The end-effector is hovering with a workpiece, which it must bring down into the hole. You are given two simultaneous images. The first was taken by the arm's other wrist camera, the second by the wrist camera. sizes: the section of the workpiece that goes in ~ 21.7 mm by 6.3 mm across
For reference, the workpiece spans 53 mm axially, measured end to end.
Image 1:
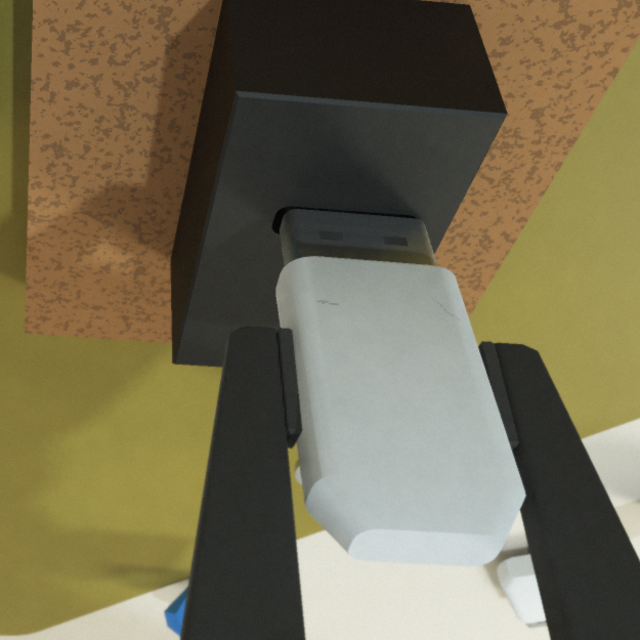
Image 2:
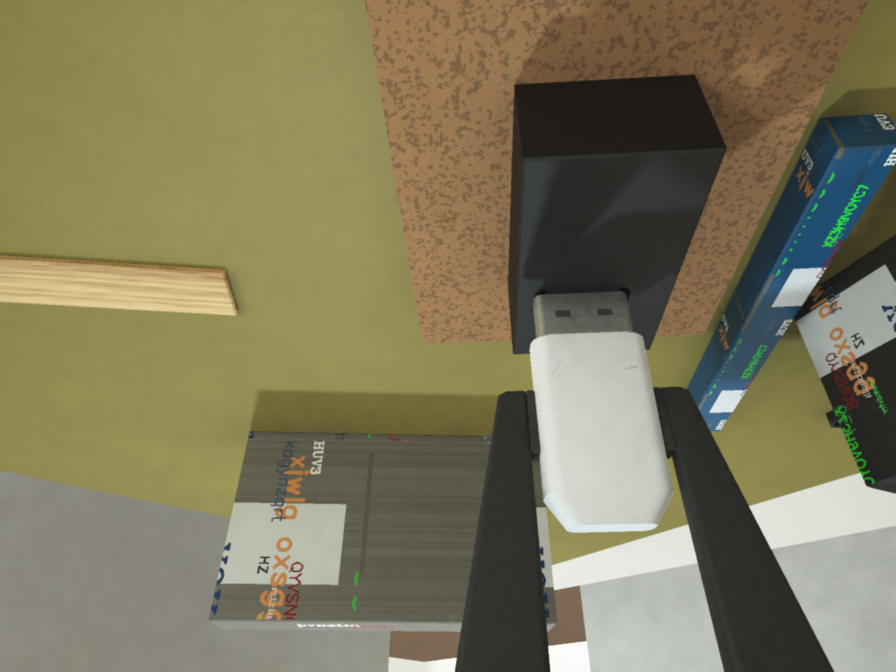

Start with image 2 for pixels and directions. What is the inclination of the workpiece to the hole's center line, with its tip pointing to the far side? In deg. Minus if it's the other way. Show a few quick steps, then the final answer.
If it were straight, the workpiece would be seen about 52° from end-on
It's seen about 58° from end-on
Its tail end leans 58 - 52 = 6° to the far side, so its tip points to the near side
So: -6

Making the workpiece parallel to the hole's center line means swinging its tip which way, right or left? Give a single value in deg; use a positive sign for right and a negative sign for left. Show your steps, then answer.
Tip at (579, 299)
50 mm back along its center line: (609, 512)
If it were straight, that would be at (612, 504)
The difference has a component of 4.8 px left
At about 5.31 px/mm, that's 4.8 / 5.31 = 0.9 mm
Its tail end leans asin(0.9 / 50) = 1° that way, so its tip points right
So: -1

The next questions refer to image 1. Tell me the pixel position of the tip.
(351, 228)

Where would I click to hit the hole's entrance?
(345, 225)

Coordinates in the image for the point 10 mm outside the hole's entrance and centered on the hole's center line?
(353, 277)

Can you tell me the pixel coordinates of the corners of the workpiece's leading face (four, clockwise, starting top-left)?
(285, 206), (428, 218), (415, 248), (276, 237)

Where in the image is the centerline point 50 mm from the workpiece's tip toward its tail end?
(420, 524)

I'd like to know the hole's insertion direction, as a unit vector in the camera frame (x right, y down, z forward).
[0.00, -0.76, 0.64]

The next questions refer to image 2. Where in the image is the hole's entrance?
(582, 297)

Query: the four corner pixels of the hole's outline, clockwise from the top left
(537, 290), (631, 287), (626, 304), (536, 307)

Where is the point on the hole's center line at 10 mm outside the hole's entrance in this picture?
(588, 331)

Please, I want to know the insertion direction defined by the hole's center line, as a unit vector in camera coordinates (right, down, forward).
[0.00, -0.81, 0.58]

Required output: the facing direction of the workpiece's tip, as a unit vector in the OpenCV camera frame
[-0.01, -0.87, 0.49]

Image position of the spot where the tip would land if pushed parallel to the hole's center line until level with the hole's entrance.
(578, 297)

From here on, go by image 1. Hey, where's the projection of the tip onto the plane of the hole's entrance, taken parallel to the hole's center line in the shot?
(351, 225)
